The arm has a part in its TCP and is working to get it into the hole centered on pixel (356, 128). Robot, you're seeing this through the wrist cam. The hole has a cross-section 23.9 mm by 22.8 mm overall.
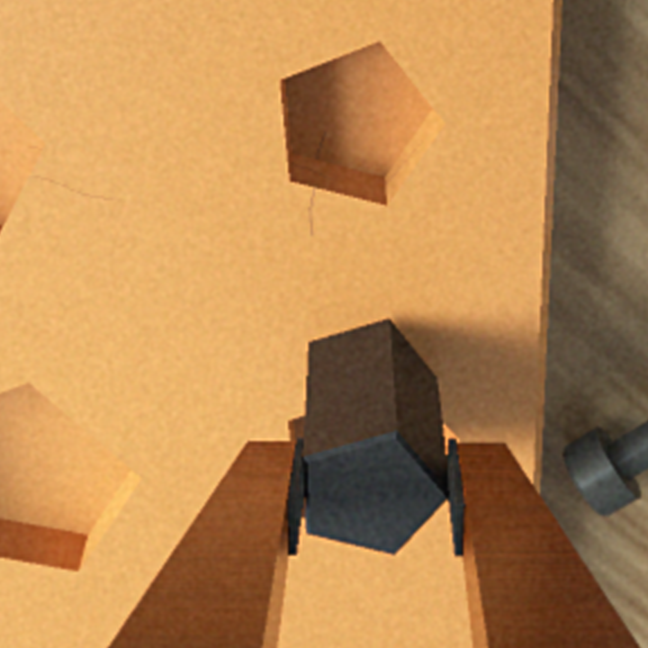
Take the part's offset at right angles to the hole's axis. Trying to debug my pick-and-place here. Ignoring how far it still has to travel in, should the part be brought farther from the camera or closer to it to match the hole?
Closer

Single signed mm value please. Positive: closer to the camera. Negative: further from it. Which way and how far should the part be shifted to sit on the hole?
41.0

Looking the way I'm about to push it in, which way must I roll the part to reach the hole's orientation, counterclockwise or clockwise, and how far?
Counterclockwise, 3°.

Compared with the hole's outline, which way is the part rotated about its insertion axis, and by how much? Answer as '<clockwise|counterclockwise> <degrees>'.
clockwise 3

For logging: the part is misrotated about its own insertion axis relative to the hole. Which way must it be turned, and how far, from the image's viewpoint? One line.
counterclockwise 3 degrees
